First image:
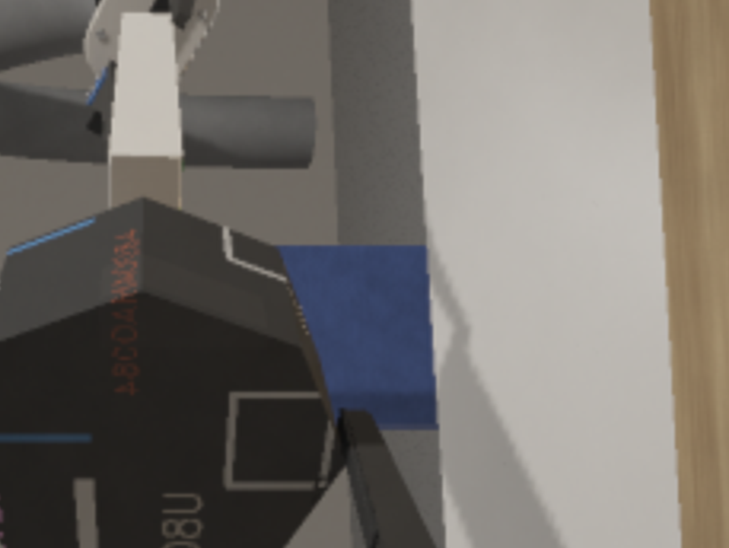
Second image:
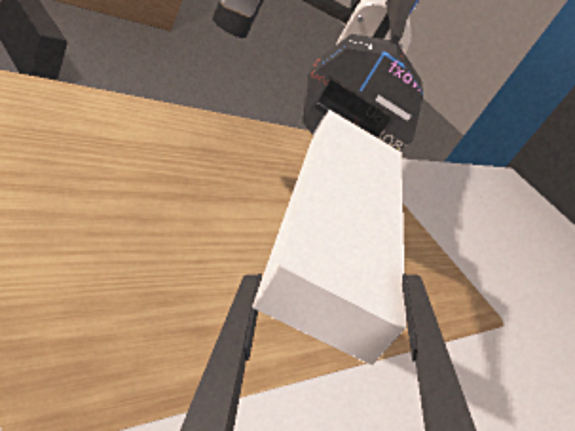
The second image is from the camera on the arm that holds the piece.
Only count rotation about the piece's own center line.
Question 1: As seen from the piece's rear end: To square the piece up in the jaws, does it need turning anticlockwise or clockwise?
anticlockwise

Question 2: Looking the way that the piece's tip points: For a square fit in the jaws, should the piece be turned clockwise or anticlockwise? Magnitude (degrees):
30° anticlockwise

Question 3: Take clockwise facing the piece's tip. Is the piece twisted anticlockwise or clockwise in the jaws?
anticlockwise

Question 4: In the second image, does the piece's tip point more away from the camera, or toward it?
away

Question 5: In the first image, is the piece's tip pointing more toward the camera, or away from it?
toward
